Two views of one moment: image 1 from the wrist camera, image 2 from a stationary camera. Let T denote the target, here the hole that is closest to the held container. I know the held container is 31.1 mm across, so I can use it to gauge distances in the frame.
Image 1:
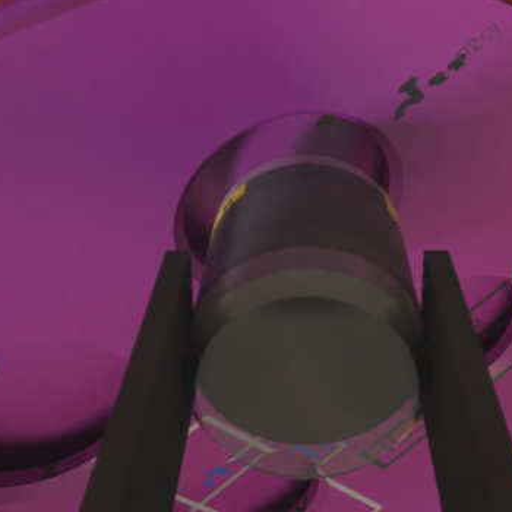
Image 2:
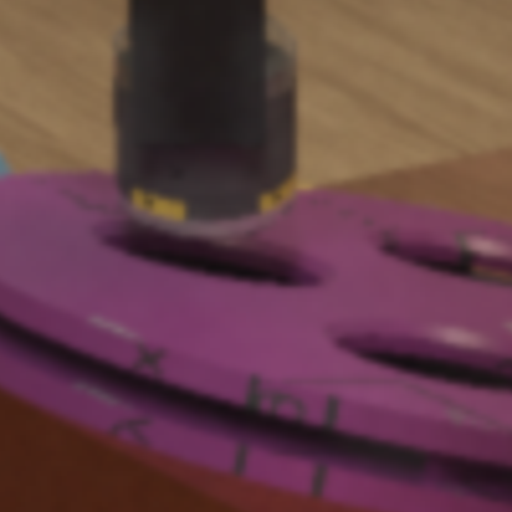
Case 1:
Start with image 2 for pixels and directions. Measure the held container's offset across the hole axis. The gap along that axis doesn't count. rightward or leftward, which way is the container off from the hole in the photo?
leftward
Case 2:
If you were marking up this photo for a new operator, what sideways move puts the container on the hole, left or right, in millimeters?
Right, 2.8 mm
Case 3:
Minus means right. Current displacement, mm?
2.8 mm
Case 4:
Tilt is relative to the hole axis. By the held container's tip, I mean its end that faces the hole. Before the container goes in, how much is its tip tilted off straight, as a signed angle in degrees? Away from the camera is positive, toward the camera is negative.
+18°
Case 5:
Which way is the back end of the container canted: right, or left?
It's canted left.
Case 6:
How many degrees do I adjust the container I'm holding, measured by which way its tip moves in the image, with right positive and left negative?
-9°
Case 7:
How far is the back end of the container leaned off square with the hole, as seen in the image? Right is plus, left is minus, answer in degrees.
-9°
